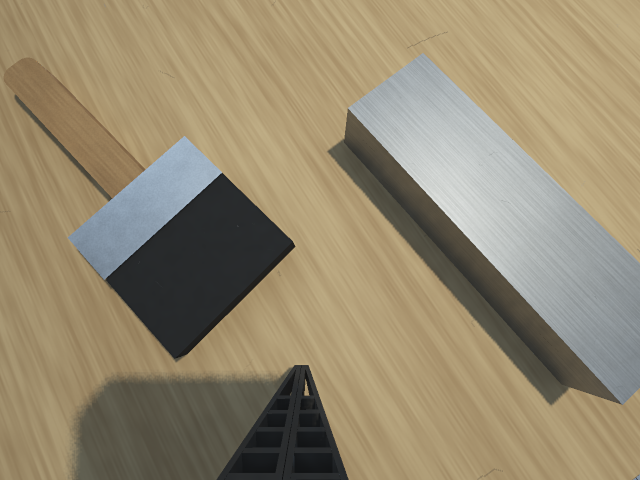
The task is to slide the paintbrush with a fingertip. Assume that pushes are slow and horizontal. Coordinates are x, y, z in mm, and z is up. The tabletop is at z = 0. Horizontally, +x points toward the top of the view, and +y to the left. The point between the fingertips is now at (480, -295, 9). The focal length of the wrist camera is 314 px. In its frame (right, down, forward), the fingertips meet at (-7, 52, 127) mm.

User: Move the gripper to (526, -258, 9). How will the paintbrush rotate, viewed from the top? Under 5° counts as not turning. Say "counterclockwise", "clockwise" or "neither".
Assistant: neither

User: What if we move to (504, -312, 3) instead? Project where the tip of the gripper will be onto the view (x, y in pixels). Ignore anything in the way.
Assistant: (342, 308)

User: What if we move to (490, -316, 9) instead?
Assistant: (351, 344)

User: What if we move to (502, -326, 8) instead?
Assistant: (376, 314)

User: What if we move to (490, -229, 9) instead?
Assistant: (140, 344)
